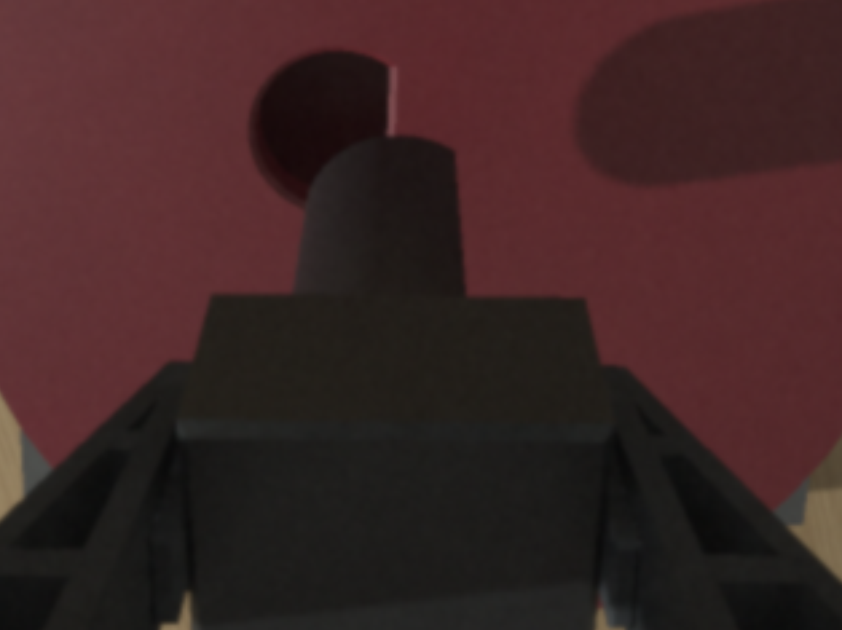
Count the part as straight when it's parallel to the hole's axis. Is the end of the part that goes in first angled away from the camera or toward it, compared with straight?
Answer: toward
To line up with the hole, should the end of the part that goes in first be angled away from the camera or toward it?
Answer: away
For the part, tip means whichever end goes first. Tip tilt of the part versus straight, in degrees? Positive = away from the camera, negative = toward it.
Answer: -6.1°
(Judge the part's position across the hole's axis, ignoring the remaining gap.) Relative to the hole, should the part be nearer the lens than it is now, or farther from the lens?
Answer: Nearer
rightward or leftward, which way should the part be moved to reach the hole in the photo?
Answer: leftward
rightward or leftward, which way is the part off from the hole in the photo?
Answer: rightward
